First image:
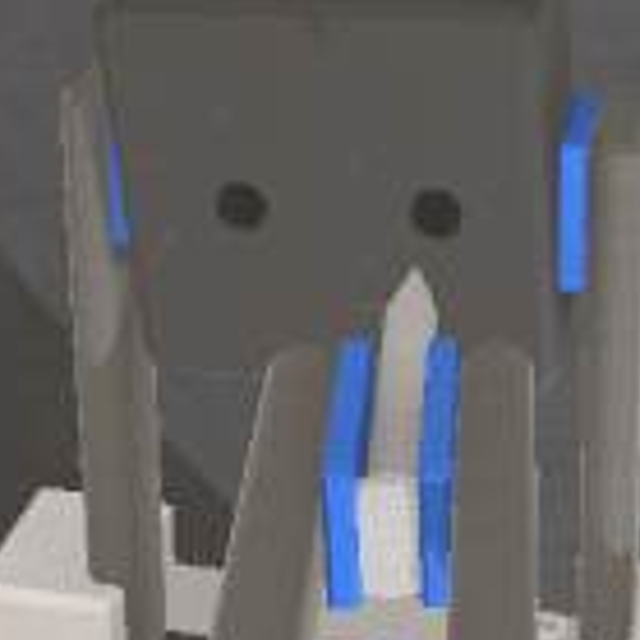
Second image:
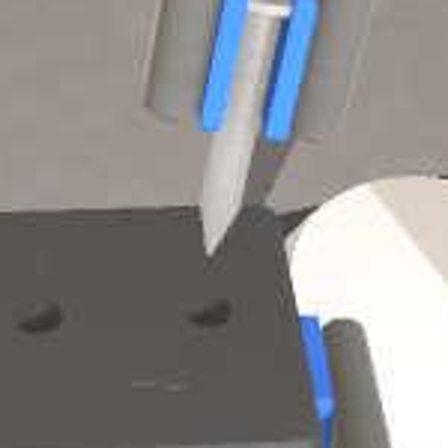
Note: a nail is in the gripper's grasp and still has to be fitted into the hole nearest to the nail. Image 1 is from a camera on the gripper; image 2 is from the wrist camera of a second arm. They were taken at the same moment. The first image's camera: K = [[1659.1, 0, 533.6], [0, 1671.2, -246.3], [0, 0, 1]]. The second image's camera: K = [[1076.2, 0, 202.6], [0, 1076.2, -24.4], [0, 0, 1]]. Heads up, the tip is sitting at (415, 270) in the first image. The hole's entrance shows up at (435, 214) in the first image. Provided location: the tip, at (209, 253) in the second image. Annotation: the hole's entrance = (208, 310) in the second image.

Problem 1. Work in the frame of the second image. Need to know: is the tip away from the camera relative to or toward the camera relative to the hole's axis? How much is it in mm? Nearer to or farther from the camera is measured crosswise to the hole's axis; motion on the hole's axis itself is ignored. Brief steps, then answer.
The second image: tip at (209, 253), hole at (208, 310)
The first image: tip at (415, 270), hole at (435, 214)
Let g be the gap along the axis, d the offset away from the second image's camera, and s the offset to the right in the second image
s ≈ 0.0 mm
In the second image it looks 5.9 mm out along the axis: 0.76 g + 0.66 d = 5.9
In the first image it looks 5.0 mm out along the axis: 0.59 g - 0.77 d - 0.25 s = 5.0
Solving: g = 8.0 mm, d = -0.3 mm
So: Toward, 0.3 mm

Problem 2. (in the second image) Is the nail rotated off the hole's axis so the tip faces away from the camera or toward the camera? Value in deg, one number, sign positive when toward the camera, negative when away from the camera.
2
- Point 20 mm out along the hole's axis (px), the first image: (382, 358)
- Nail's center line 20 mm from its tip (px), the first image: (400, 426)
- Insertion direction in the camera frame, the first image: [0.16, -0.32, 0.94]
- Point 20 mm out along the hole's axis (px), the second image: (210, 158)
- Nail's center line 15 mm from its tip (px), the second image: (235, 133)
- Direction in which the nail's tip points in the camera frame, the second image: [-0.18, 0.92, 0.36]
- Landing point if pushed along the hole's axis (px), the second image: (208, 312)
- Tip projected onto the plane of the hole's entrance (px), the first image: (435, 217)

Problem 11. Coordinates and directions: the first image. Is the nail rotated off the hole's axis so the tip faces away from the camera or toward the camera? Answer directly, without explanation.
Away
